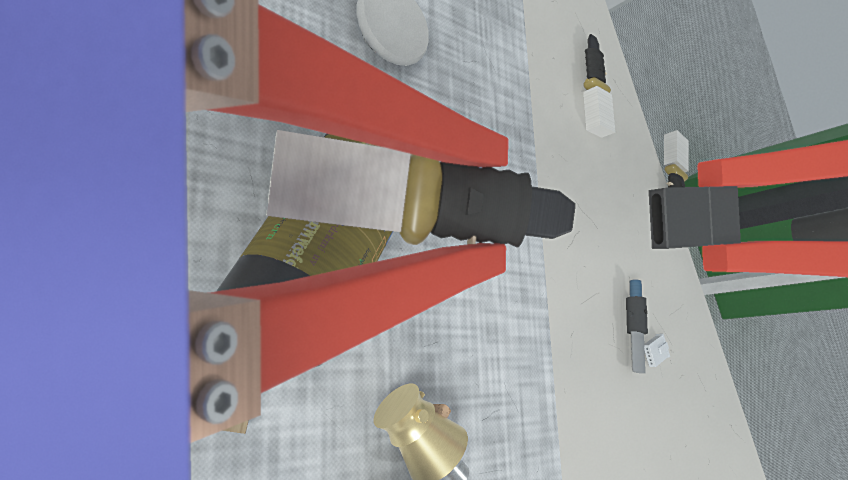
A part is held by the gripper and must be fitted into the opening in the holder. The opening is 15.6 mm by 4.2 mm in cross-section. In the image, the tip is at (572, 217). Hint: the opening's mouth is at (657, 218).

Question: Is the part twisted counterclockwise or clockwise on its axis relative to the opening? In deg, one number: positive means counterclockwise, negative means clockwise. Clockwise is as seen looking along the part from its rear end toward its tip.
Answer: -5
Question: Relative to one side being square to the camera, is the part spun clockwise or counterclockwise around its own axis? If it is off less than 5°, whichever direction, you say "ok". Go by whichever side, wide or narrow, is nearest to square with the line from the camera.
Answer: ok
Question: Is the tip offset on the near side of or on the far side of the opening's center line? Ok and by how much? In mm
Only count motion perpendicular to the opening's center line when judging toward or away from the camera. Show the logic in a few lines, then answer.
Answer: Tip at (572, 217), opening at (657, 218)
Gap along the axis ≈ 25.8 mm
Pushed straight in, it lands at (640, 214)
Its miss has a component of 17.2 px to the far side
Scale that way ≈ 2.36 px/mm
Offset = 17.2 / 2.36 = 7.3 mm
Answer: 7.3 mm to the far side
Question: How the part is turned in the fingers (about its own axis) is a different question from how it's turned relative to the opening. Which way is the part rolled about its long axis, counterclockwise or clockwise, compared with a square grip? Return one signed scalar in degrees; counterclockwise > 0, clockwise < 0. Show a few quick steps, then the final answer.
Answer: Across its tip, its midline runs from (570, 231) to (574, 202)
Square in the fingers, that would run from (570, 231) to (574, 202)
So it's rolled about 0°
Answer: 0
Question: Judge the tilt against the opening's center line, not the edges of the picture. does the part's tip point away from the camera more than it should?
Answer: no
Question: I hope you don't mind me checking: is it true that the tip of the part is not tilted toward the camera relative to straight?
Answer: No
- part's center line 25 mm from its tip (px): (496, 206)
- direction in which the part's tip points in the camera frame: [0.95, 0.11, 0.28]
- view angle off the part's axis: 60°
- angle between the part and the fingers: 42°
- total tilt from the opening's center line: 11°
